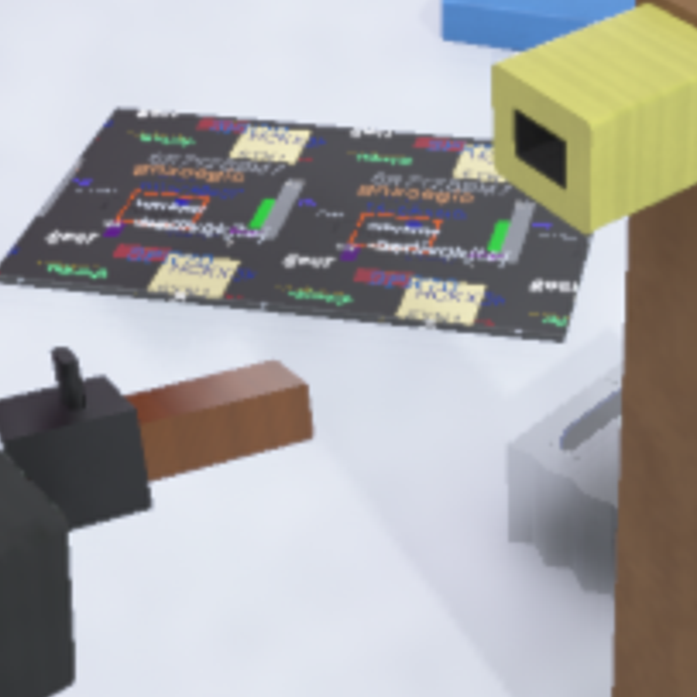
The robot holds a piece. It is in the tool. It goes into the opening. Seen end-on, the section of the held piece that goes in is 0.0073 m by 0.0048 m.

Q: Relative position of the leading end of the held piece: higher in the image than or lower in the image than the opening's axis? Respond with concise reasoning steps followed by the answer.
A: Tip at (296, 397), opening at (540, 148)
Gap along the axis ≈ 30.3 mm
Pushed straight in, it lands at (579, 261)
Its miss has a component of 118.8 px down in the image
Scale that way ≈ 11.11 px/mm
Offset = 118.8 / 11.11 = 10.7 mm
Final answer: lower
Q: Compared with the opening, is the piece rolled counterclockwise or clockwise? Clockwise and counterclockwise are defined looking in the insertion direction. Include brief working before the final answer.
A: Across its tip, its midline runs from (292, 370) to (299, 425)
Matched to the opening, that would run from (295, 374) to (296, 421)
So it's rolled about 18° counterclockwise
Final answer: counterclockwise
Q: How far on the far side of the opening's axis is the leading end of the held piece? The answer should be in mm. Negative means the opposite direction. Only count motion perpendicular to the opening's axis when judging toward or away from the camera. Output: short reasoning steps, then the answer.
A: Tip at (296, 397), opening at (540, 148)
Gap along the axis ≈ 30.3 mm
Pushed straight in, it lands at (579, 261)
Its miss has a component of 9.8 px away from the camera
Scale that way ≈ 5.82 px/mm
Offset = 9.8 / 5.82 = 1.7 mm
Final answer: +1.7
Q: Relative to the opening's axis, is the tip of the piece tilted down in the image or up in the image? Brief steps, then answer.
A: Tip at (296, 397)
20 mm back along its center line: (52, 459)
If it were straight, that would be at (72, 505)
The difference has a component of 50.0 px up in the image
At about 13.09 px/mm, that's 50.0 / 13.09 = 3.8 mm
Its rear end leans asin(3.8 / 20) = 11° that way, so its tip points down in the image
Final answer: down
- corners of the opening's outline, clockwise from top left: (513, 106), (567, 141), (566, 191), (514, 156)
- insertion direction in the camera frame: [0.79, -0.40, 0.47]
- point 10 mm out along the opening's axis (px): (449, 187)
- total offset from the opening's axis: 10.8 mm
